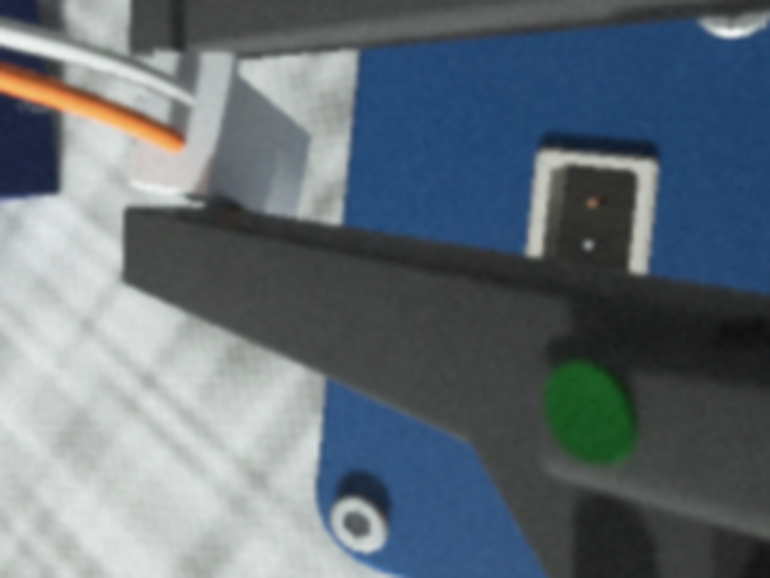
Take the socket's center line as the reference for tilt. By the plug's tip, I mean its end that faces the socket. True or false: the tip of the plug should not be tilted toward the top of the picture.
False

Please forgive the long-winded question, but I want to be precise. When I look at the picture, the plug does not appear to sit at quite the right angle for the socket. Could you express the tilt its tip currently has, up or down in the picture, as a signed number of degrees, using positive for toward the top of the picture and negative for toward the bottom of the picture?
-12°

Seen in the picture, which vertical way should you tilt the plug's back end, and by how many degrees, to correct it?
Down, 12°

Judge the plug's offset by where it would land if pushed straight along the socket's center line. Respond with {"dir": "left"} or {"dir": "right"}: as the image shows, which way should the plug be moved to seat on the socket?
{"dir": "right"}

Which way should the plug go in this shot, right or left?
It should go right.

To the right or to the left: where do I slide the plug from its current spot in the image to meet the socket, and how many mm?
To the right, 27.5 mm

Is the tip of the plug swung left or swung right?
It's swung left.

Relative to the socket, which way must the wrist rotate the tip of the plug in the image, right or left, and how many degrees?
Right, 3 degrees

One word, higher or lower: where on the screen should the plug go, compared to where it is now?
lower

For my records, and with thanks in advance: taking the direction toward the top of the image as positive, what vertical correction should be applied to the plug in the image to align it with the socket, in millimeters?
-4.3 mm

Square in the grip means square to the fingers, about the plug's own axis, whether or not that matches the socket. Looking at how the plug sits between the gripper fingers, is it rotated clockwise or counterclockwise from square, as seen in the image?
Clockwise
